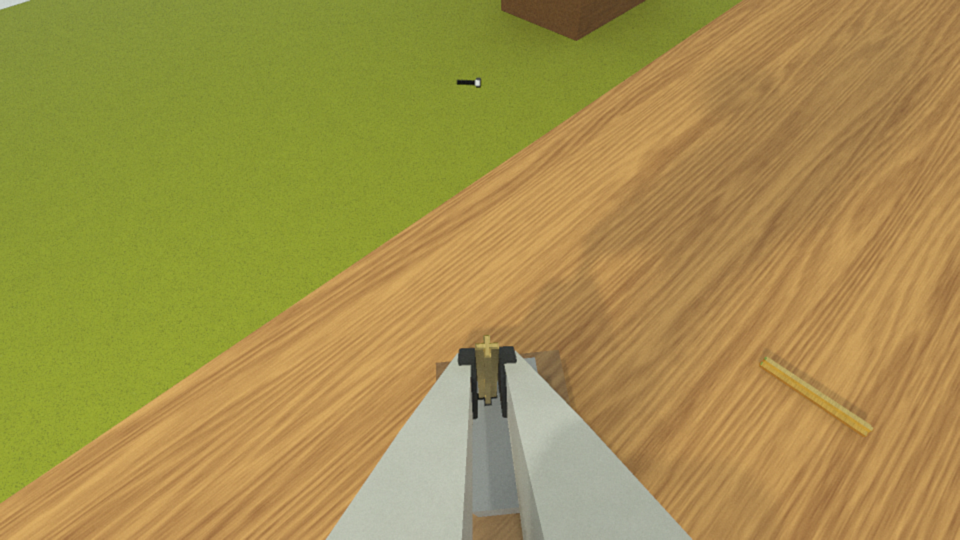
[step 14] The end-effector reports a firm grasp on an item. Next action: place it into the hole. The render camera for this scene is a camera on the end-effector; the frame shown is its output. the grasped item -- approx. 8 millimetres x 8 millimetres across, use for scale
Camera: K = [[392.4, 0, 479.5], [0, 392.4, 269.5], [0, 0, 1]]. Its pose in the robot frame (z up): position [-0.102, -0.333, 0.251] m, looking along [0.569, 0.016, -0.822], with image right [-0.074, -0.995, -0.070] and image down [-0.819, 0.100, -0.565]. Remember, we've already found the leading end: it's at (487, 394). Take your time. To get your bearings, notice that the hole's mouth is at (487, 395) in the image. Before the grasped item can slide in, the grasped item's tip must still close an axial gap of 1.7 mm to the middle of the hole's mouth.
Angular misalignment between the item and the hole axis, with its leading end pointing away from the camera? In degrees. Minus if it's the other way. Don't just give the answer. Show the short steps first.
If it were straight, the item would be seen about 17° from end-on
It's seen about 16° from end-on
Its top leans 17 - 16 = 1° towards the camera, so its leading end points away from the camera
=> 1

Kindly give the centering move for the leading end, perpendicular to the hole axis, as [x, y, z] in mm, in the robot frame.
[0.3, 0.2, 0.0]

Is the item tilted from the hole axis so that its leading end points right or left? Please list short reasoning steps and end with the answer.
Leading end at (487, 394)
50 mm back along its center line: (487, 355)
If it were straight, that would be at (480, 352)
The difference has a component of 6.4 px right
At about 2.8 px/mm, that's 6.4 / 2.8 = 2.3 mm
Its top leans asin(2.3 / 50) = 3° that way, so its leading end points left
=> Left

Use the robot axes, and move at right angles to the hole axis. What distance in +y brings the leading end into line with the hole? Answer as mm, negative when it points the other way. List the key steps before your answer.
Move right ≈ -0.1 mm, along [0.09, -1.00, 0.00]
Move away from the camera ≈ 0.3 mm, along [1.00, 0.09, 0.00]
y: -0.1 × -1.0 + 0.3 × 0.09 = 0.1 mm
=> 0.1
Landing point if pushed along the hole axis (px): (487, 395)
